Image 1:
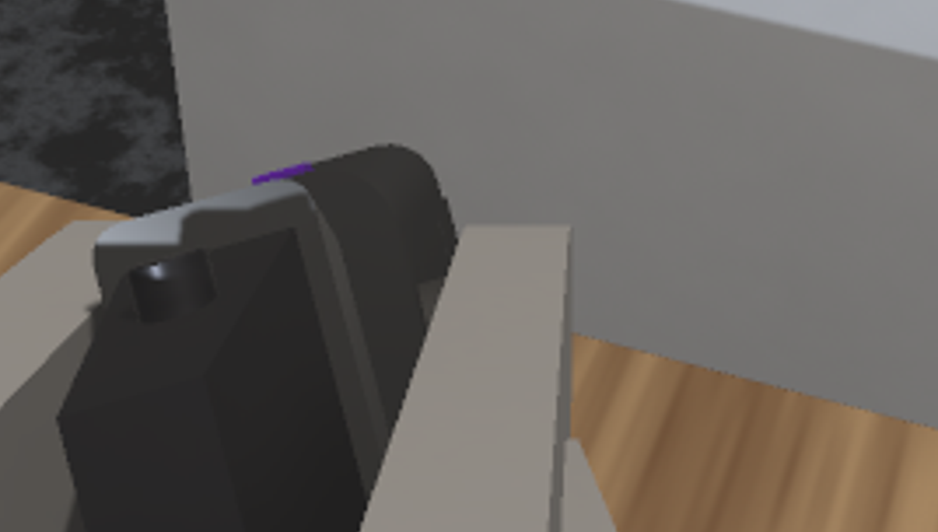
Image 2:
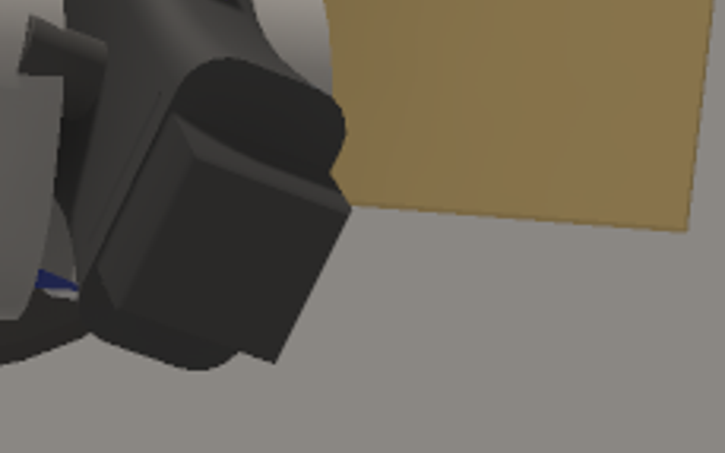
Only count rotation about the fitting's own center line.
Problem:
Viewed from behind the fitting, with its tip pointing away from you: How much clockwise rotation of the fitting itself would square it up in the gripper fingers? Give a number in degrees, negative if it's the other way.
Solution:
17
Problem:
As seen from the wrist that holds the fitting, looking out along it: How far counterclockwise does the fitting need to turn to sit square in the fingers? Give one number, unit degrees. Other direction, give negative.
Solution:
-17
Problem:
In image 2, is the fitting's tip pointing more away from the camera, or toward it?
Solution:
Toward
